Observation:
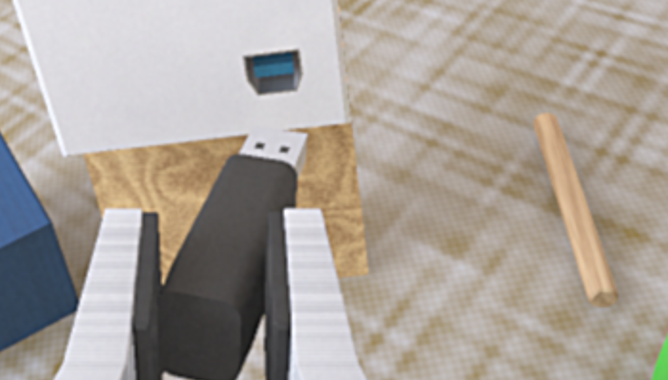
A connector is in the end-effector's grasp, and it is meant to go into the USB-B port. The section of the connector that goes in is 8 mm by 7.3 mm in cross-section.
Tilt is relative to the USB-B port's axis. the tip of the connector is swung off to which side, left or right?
right
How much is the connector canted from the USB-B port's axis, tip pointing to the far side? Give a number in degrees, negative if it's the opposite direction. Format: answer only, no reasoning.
14
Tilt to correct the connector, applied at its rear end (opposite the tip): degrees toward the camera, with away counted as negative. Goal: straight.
-14°
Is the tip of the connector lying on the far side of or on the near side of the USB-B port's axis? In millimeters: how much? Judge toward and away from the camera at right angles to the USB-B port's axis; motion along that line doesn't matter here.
Far side, 0.2 mm
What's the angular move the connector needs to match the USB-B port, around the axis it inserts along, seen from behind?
9 degrees counterclockwise
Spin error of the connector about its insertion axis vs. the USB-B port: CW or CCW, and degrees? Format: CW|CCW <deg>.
CW 9
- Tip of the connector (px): (279, 151)
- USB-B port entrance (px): (274, 72)
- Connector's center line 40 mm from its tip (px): (203, 326)
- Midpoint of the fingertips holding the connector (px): (214, 279)
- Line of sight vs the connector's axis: 31°
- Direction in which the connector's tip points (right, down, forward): [0.26, -0.32, 0.91]
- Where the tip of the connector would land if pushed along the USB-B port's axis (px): (274, 74)
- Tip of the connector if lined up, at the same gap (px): (279, 149)
